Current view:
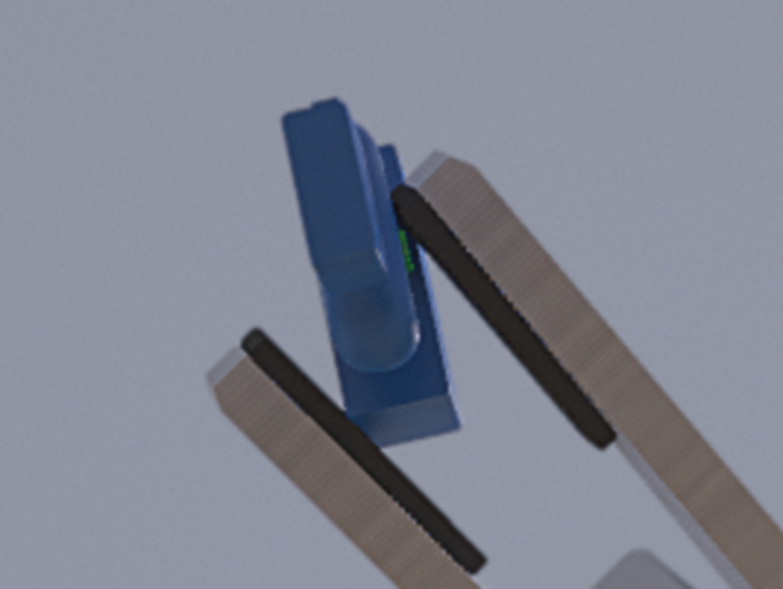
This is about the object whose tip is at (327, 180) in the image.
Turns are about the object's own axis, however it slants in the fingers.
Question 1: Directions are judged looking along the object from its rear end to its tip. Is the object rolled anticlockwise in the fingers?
yes
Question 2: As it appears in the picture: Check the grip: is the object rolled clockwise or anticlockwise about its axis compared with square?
clockwise
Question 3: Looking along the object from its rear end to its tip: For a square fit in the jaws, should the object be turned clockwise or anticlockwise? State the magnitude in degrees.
31.0 degrees clockwise
